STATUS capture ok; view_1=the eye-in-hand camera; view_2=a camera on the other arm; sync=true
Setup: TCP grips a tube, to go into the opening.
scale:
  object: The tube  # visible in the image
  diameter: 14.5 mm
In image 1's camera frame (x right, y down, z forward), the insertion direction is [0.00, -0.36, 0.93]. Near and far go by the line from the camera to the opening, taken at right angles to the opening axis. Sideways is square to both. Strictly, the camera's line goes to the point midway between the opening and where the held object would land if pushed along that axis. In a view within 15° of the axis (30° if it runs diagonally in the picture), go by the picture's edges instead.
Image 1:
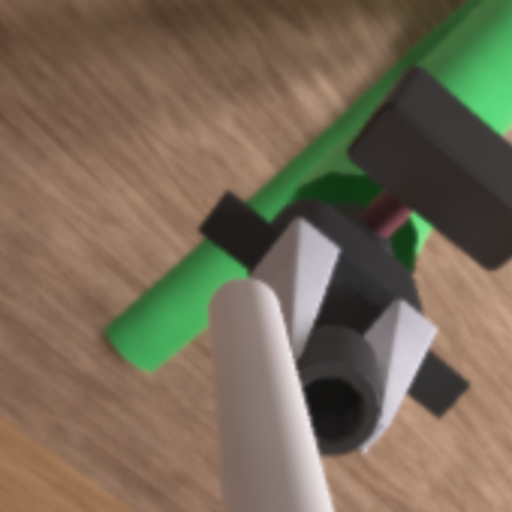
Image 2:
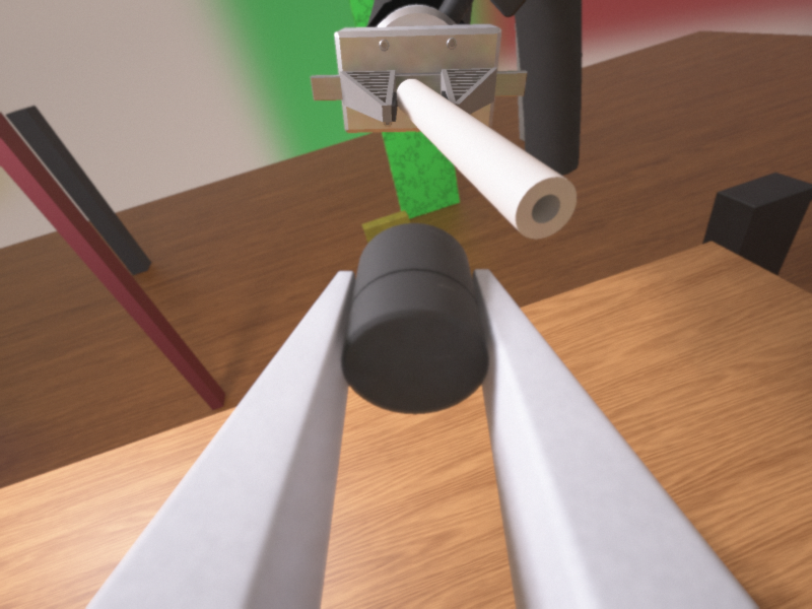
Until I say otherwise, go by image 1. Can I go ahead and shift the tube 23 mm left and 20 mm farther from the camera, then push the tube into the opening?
No. That move goes the wrong way. Tilt the tube's tail end 13° left and 5° closer to the camera, pivoting on its leading end. Move the tube 23 mm right and 20 mm farther from the camera. Then slide it straight in.
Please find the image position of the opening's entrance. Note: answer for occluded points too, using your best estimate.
(328, 410)
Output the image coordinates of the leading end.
(243, 311)
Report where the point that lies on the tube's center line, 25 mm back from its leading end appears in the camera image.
(252, 366)
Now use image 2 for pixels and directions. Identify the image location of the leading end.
(546, 209)
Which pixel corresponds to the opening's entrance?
(413, 272)
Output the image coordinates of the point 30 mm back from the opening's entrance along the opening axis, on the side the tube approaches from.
(412, 213)
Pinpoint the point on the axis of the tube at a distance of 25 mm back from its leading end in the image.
(499, 170)
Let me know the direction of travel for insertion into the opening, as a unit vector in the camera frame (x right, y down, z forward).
[-0.01, 0.61, -0.79]
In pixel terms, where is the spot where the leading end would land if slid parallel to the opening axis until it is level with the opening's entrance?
(559, 230)
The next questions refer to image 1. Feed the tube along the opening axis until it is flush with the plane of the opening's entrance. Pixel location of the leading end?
(250, 298)
